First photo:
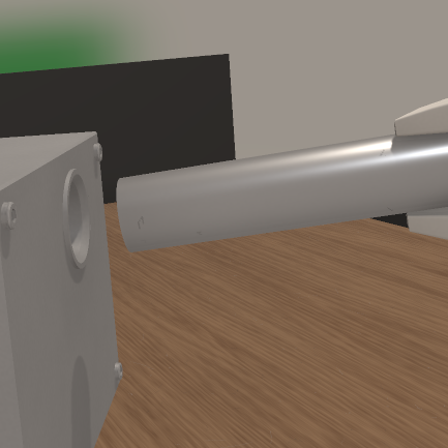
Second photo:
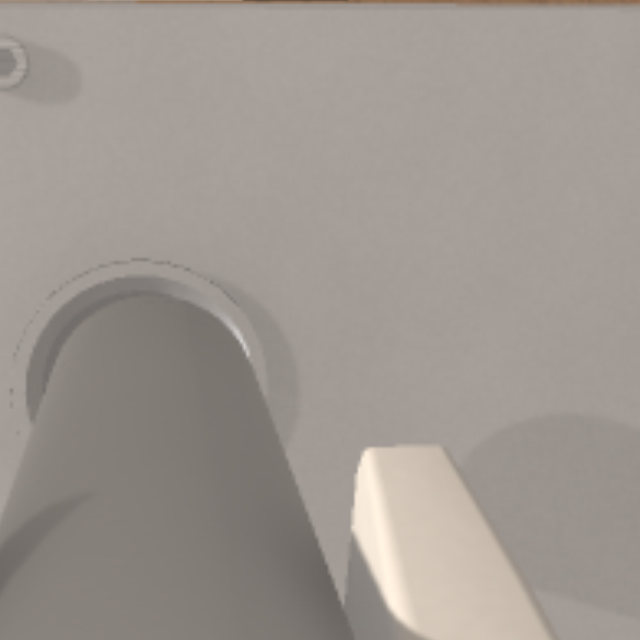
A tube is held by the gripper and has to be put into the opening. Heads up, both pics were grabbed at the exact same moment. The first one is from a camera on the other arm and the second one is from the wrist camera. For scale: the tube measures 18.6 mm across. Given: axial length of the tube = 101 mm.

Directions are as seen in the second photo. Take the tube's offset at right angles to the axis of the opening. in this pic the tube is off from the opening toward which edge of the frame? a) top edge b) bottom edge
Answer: a
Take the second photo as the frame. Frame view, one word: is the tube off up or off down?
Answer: up
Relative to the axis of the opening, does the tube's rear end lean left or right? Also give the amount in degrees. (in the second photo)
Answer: left, 6°
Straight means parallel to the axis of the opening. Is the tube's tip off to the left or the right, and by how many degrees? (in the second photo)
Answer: The right, 6°
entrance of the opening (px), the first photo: (79, 218)
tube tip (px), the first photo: (126, 215)
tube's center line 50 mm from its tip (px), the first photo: (330, 184)
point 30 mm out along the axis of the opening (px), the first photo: (200, 212)
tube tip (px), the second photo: (153, 398)
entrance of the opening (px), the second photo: (140, 389)
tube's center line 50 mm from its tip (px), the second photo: (155, 548)
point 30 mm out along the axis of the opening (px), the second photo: (176, 452)
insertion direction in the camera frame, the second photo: [-0.15, -0.21, 0.97]
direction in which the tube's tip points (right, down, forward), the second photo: [-0.05, -0.22, 0.97]
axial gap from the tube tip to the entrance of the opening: 11.5 mm
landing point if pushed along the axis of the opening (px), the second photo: (141, 378)
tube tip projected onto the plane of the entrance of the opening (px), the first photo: (80, 217)
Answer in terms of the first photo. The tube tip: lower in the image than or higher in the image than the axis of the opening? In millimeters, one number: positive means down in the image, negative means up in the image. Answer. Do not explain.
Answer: -0.2
